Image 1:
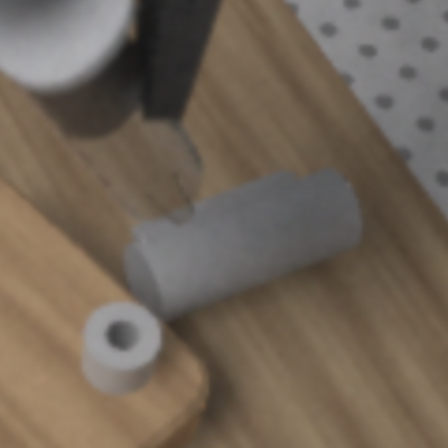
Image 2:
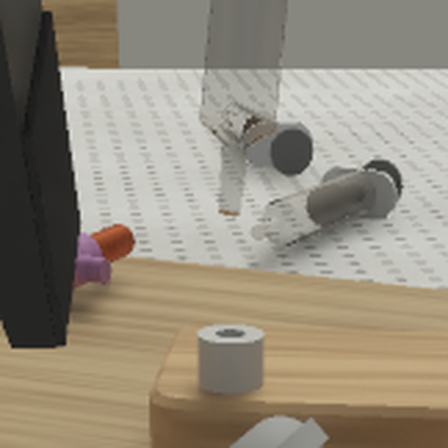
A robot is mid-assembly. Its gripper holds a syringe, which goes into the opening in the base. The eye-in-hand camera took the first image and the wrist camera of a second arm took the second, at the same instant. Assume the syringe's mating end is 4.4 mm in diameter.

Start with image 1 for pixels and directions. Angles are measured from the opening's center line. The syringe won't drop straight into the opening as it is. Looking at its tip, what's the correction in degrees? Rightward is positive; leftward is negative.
-18°

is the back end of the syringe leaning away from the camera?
no

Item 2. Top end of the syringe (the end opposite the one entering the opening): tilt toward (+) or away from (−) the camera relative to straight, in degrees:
19°

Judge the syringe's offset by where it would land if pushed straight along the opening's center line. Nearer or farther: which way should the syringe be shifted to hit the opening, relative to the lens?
Nearer

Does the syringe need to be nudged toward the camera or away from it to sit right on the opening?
Toward it

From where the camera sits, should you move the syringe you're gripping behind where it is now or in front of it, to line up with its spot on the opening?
In front

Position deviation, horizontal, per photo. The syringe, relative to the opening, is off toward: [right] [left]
Right

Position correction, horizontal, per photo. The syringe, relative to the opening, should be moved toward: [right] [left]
Left

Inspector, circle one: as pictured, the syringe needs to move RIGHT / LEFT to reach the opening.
Left
